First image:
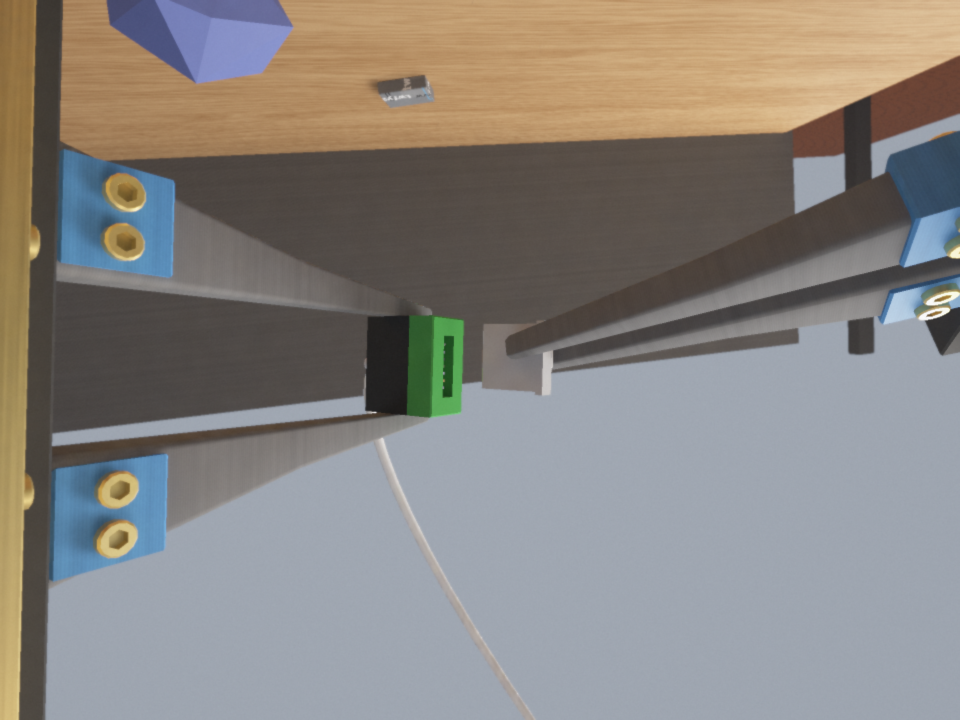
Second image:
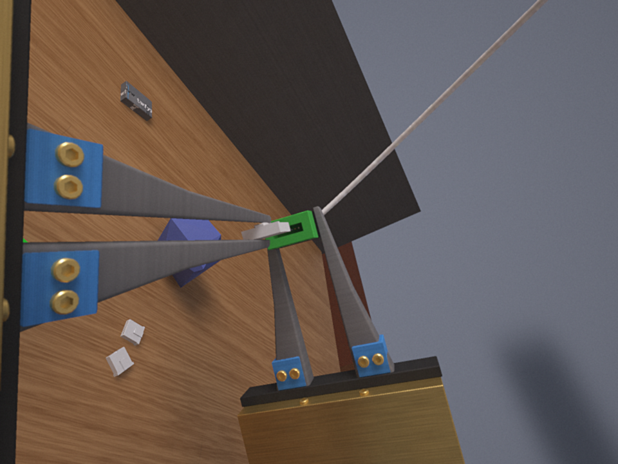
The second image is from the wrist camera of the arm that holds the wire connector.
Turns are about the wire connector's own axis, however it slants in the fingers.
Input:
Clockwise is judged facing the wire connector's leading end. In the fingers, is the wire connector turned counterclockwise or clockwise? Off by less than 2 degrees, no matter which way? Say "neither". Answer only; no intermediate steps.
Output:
clockwise

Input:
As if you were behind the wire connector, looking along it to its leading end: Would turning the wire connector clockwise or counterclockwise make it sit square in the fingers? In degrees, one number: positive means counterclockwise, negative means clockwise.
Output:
-18

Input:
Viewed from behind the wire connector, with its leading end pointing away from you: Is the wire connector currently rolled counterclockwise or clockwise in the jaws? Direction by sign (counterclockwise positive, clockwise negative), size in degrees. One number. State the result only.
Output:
18
